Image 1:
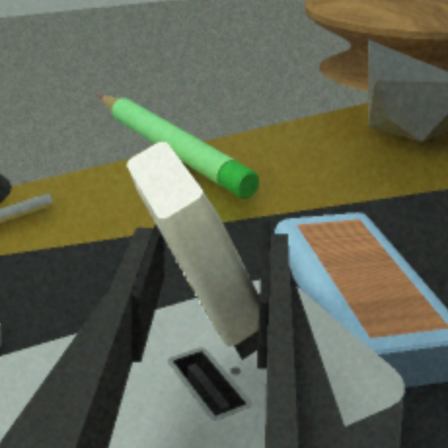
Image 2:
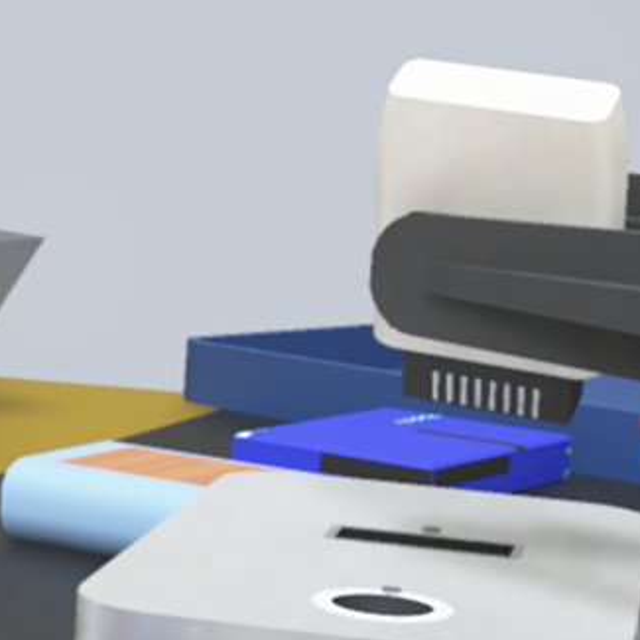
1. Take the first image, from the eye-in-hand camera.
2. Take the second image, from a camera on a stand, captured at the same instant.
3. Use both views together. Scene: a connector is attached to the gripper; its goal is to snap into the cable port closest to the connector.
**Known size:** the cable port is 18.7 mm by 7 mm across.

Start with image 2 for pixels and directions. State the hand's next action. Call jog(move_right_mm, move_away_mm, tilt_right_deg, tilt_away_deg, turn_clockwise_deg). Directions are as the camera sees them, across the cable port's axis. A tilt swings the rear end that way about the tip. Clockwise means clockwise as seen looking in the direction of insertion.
jog(-6.0, -2.7, 2, 26, -8)
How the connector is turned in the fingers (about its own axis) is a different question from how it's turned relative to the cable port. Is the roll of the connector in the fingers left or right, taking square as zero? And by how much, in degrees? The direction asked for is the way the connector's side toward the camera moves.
Right, 28°
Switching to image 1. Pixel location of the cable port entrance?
(208, 381)
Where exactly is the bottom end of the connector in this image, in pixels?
(238, 321)
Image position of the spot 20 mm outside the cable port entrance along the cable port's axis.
(209, 291)
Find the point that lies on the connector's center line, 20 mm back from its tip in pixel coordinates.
(199, 246)
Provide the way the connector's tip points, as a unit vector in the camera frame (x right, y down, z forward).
[0.36, 0.84, 0.41]
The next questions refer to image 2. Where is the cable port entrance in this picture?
(424, 541)
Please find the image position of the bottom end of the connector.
(492, 396)
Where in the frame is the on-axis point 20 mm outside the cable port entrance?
(438, 356)
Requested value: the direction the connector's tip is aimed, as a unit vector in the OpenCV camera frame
[0.06, 0.86, 0.50]
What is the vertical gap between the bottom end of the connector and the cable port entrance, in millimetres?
16 mm
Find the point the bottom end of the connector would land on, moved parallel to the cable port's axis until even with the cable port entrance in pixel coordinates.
(481, 542)
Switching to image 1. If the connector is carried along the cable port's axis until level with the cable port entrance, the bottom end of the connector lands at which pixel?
(236, 393)
